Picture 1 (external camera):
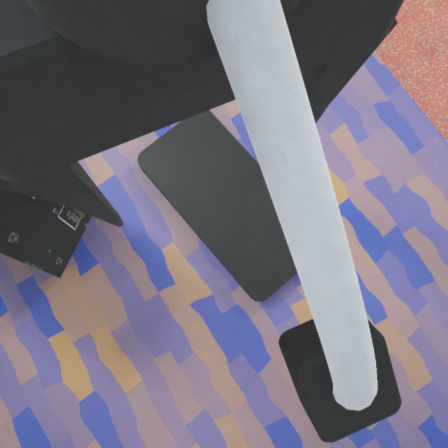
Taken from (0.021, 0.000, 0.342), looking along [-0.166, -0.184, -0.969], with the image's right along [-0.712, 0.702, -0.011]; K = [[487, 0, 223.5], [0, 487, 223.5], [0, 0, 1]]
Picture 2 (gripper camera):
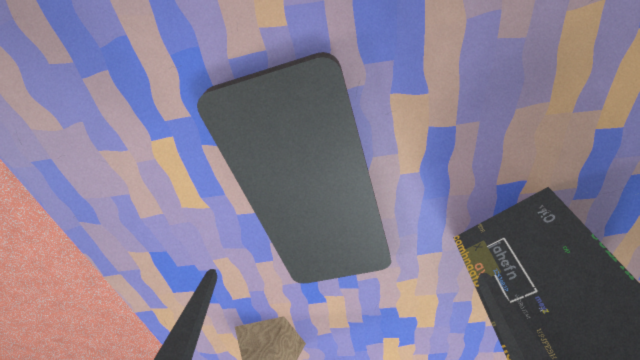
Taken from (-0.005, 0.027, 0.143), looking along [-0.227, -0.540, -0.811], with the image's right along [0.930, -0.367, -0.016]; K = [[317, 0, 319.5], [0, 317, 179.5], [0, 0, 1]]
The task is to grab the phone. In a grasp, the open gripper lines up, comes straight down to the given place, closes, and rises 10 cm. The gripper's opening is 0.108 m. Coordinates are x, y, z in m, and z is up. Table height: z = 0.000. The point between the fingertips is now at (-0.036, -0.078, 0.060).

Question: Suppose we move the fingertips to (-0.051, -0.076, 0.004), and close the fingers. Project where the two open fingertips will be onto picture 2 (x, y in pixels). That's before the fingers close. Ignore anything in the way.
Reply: (220, 196) and (412, 198)

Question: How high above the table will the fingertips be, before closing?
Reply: 0.004 m

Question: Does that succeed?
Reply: Yes.

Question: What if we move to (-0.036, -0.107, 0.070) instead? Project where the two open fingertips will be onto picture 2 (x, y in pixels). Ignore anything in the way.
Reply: (246, 332) and (494, 336)
